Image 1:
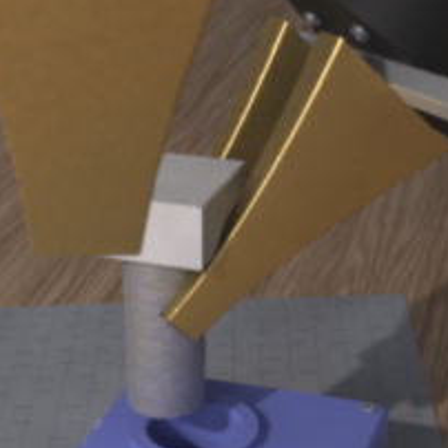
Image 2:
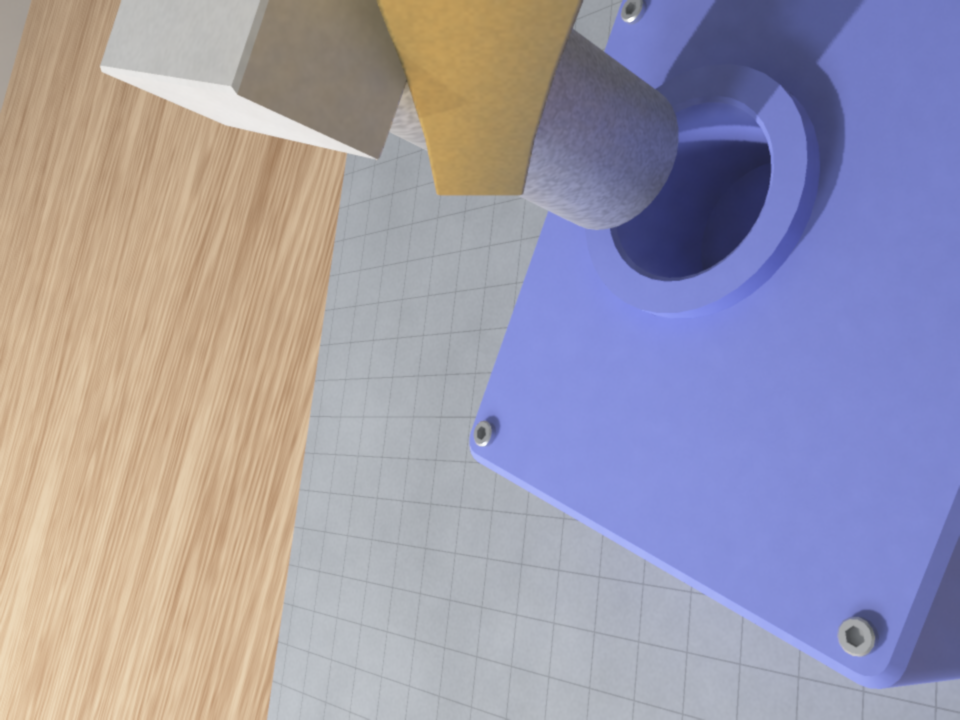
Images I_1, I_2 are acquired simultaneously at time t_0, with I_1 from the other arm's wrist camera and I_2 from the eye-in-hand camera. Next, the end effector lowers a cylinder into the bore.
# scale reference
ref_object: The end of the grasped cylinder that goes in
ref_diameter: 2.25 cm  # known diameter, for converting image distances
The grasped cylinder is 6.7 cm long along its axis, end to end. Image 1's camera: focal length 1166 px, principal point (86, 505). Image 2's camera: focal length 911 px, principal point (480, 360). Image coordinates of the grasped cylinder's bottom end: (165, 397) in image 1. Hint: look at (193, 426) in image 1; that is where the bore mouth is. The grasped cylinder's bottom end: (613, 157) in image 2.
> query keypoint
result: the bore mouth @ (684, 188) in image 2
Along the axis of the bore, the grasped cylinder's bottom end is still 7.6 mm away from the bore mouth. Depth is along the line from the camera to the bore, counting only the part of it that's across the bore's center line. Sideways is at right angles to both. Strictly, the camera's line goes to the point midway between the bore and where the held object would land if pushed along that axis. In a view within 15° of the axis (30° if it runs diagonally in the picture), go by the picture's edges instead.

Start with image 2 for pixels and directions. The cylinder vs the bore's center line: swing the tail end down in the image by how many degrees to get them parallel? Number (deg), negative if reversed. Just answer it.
+1
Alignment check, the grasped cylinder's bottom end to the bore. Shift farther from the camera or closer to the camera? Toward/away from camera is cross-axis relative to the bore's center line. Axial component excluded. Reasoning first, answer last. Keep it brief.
Image 2: tip at (613, 157), bore at (684, 188)
Image 1: tip at (165, 397), bore at (193, 426)
Let g be the gap along the axis, d the offset away from image 2's camera, and s the offset downward in image 2
s ≈ 1.2 mm
In image 2 it looks 11.5 mm out along the axis: 0.64 g + 0.77 d = 11.5
In image 1 it looks -7.7 mm across the axis (right is positive): -0.81 d - 0.59 s = -7.7
Solving: g = 7.6 mm, d = 8.6 mm
Answer: Closer
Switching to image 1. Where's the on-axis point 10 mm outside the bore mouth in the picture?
(192, 397)
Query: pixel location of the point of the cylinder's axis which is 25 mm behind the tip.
(164, 321)
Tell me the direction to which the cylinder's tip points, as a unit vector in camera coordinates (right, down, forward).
[0.05, 0.80, 0.59]
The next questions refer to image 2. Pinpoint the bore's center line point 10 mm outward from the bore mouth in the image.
(644, 165)
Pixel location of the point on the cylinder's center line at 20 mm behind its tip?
(525, 104)
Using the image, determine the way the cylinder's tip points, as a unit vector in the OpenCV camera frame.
[0.69, 0.20, 0.70]
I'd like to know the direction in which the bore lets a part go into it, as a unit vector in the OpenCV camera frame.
[0.71, 0.19, 0.67]
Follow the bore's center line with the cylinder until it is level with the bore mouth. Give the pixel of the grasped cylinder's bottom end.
(643, 173)
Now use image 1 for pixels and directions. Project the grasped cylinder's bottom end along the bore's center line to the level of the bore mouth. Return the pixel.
(167, 419)
